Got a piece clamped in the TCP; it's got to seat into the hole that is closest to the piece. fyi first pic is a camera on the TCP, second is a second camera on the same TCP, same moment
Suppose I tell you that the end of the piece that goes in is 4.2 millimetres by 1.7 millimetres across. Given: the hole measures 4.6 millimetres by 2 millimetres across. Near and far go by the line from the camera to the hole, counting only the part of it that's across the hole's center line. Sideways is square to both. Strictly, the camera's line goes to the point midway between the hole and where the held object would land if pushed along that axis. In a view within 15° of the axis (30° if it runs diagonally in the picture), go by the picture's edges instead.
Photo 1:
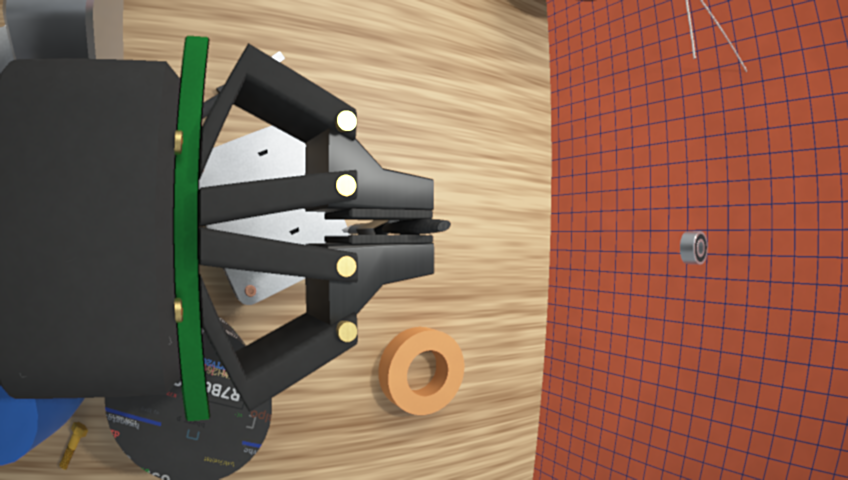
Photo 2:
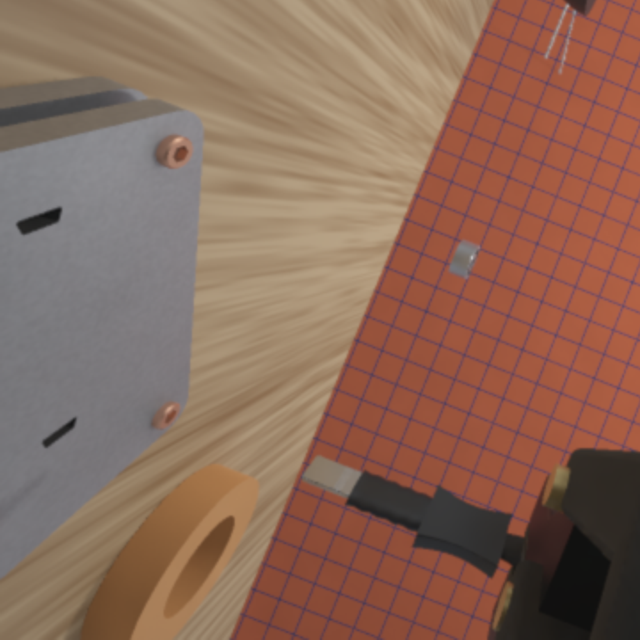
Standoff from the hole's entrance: 30 mm

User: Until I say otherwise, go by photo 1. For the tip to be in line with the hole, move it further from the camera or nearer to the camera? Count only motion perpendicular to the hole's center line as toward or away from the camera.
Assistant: Nearer
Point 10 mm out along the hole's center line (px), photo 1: (301, 230)
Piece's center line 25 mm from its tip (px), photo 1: (376, 228)
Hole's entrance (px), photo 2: (60, 433)
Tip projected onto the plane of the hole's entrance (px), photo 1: (321, 230)
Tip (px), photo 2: (309, 468)
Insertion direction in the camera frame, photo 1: [-0.51, -0.01, 0.86]
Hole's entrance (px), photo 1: (294, 231)
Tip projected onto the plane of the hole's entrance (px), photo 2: (132, 399)
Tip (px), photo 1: (347, 229)
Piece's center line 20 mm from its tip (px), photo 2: (425, 514)
